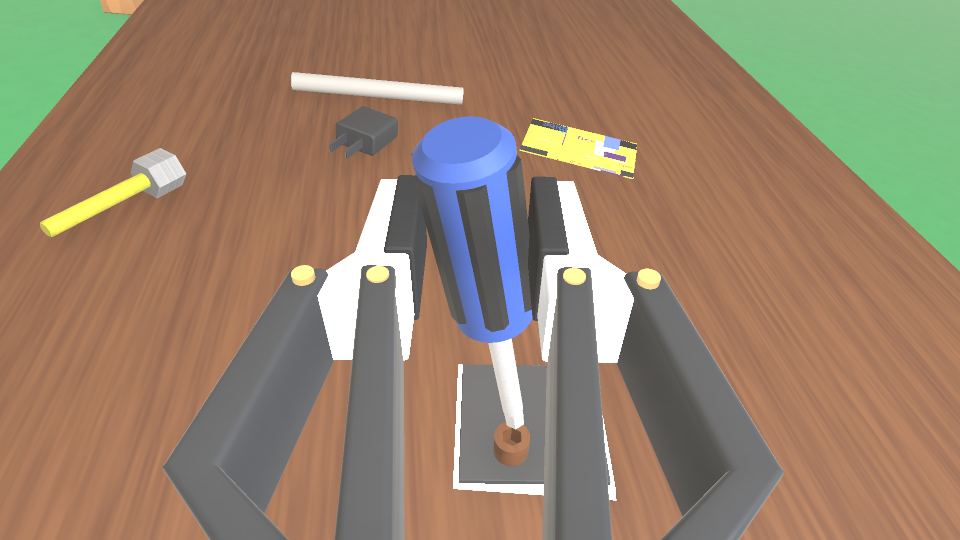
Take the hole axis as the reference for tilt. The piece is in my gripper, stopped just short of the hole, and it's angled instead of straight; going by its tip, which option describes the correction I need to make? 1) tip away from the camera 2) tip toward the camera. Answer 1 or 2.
2
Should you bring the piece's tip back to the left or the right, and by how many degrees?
The left, 8.0°
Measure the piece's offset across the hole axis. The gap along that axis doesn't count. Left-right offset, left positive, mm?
-0.7 mm
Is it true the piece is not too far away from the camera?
No
